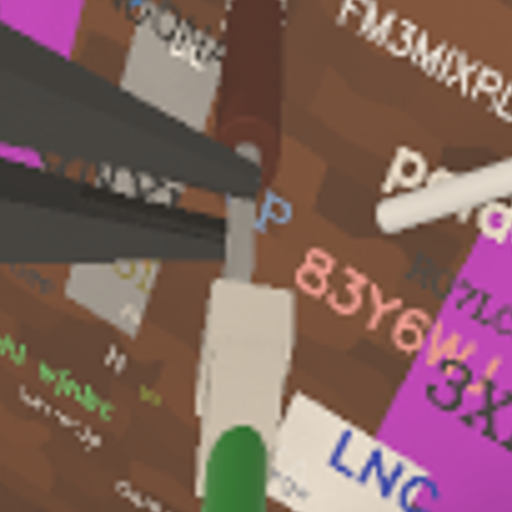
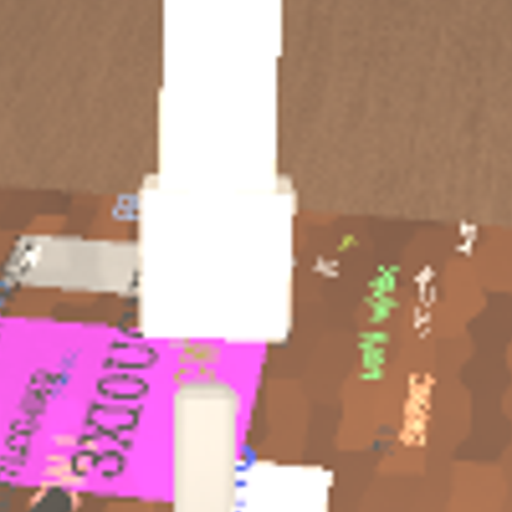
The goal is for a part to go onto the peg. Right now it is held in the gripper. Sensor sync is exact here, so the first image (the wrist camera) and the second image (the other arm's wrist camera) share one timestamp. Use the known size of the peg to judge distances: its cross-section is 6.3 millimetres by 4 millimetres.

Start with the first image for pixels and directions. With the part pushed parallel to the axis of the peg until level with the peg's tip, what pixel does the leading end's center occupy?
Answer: (247,306)
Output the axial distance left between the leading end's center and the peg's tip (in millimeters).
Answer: 6 mm
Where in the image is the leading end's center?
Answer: (246,326)
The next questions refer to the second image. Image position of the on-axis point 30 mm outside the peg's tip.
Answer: (211,57)
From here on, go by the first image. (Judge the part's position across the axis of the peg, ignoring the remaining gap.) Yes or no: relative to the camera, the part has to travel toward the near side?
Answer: Yes
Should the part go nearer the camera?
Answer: Yes
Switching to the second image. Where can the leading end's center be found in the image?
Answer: (214,325)
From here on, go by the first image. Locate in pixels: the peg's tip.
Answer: (236,299)
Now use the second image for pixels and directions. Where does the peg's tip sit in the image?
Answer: (206,384)
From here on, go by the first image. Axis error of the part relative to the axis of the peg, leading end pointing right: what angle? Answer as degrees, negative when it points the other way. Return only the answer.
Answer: 0
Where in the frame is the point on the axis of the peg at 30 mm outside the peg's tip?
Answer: (228,422)
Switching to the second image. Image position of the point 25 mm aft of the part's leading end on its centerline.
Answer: (220,49)
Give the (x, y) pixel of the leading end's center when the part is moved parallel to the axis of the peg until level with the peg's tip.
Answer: (213,380)
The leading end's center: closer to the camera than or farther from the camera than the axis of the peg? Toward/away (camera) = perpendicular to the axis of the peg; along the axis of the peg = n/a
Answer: Farther
